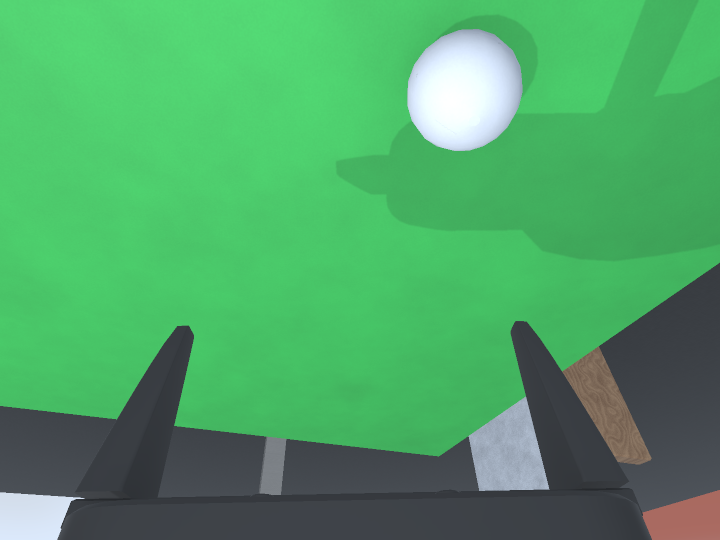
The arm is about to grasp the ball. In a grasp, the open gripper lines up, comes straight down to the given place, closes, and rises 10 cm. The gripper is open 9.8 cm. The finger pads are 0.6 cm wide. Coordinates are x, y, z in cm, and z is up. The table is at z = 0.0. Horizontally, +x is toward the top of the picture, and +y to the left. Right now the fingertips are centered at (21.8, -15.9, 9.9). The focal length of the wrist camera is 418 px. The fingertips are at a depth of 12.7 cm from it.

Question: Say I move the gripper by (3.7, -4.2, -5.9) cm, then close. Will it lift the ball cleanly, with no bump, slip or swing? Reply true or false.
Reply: false

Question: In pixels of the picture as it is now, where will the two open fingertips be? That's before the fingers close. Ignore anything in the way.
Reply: (329, 116) and (618, 115)

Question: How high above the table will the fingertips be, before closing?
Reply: 3.9 cm
